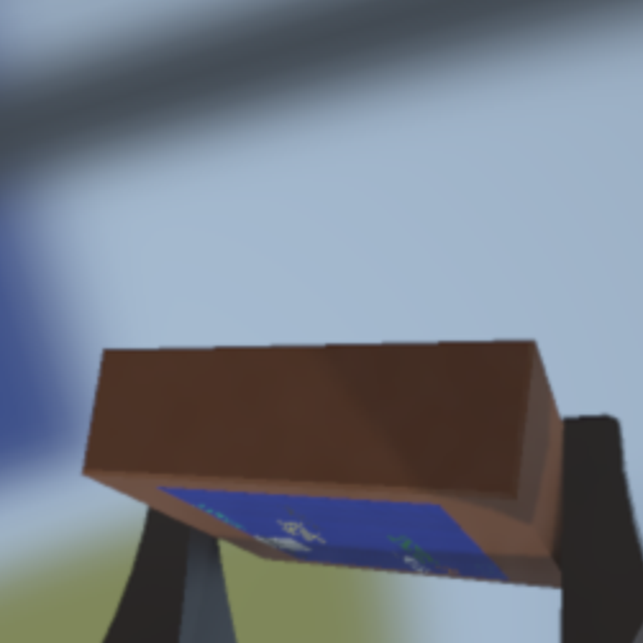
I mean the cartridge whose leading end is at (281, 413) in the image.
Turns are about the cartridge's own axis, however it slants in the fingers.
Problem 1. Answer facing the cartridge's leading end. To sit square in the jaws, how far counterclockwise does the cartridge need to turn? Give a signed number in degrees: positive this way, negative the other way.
5
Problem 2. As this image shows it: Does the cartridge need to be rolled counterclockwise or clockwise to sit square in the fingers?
Counterclockwise
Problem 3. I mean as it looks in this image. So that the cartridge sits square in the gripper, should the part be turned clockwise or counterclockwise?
Counterclockwise
